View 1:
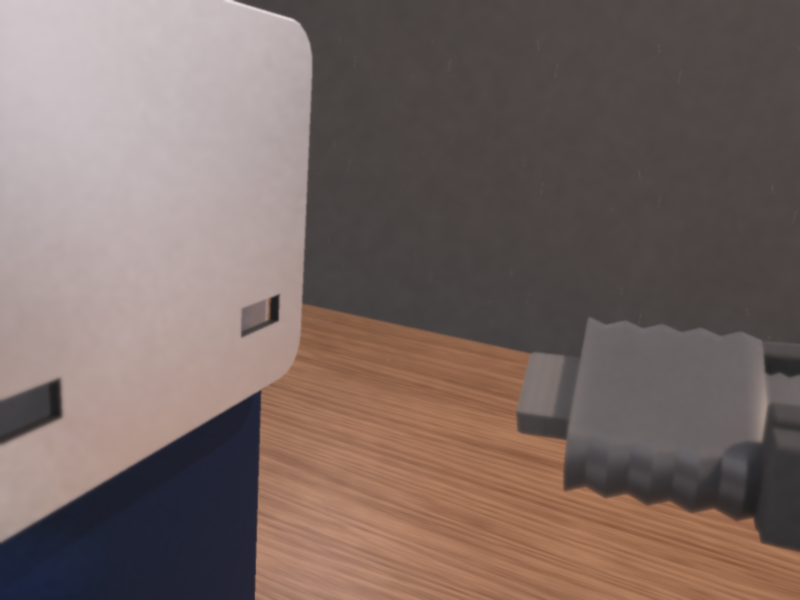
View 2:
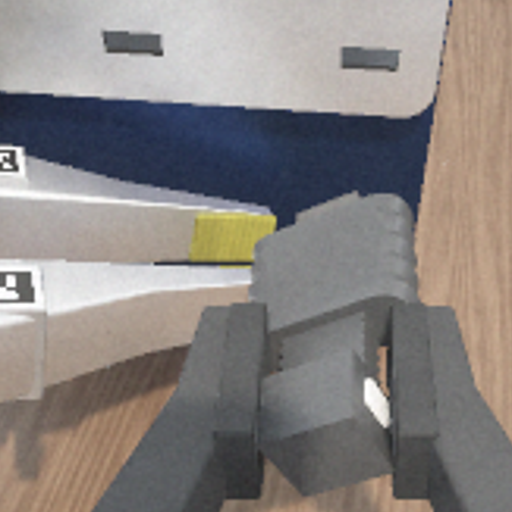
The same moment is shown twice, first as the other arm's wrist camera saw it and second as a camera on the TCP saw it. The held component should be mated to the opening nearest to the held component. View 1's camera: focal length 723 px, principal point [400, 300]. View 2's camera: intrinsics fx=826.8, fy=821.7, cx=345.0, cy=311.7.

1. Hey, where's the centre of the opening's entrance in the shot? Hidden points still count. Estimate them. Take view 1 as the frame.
[261, 315]

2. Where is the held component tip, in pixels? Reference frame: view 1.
[524, 391]

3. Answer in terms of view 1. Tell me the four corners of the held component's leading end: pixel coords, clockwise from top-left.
[530, 353], [531, 373], [517, 430], [516, 410]

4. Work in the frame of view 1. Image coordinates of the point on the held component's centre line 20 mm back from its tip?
[637, 406]

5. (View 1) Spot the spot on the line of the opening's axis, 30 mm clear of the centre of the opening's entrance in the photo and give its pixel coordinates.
[386, 339]

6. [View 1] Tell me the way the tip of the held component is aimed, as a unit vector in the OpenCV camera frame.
[-0.94, -0.09, 0.32]

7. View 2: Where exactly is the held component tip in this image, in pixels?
[332, 211]

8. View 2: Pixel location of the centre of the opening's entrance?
[369, 59]

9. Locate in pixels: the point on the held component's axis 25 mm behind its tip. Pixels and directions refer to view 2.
[330, 286]

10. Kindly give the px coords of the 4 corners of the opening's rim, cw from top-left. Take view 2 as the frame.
[341, 46], [400, 50], [397, 71], [340, 67]

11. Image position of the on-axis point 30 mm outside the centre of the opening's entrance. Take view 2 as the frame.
[368, 123]

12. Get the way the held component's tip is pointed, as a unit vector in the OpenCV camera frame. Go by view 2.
[0.00, -0.70, 0.72]

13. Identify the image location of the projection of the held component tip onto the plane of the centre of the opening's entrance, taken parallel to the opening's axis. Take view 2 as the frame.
[342, 65]

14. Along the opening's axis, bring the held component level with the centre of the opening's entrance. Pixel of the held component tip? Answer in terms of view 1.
[242, 334]

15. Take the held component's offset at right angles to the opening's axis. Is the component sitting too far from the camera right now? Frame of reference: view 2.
Yes

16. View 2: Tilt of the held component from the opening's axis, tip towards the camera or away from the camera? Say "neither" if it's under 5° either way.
neither

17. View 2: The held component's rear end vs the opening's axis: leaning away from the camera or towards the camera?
towards

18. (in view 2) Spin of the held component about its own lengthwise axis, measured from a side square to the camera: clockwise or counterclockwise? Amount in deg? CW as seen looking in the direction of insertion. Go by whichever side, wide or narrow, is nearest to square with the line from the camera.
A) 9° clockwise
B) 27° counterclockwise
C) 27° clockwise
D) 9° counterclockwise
B

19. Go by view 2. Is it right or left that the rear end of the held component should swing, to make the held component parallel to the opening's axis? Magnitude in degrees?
2° left

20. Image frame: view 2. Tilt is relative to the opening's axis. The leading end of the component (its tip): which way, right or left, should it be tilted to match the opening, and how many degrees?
Right, 2°

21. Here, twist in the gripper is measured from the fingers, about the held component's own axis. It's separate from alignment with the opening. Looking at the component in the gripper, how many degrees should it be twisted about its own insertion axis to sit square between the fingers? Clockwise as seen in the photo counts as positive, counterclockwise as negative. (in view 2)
26°

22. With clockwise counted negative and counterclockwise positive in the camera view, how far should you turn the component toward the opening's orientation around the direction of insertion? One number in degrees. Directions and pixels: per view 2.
-29°

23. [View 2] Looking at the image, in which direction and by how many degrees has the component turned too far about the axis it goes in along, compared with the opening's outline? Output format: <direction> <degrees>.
counterclockwise 29
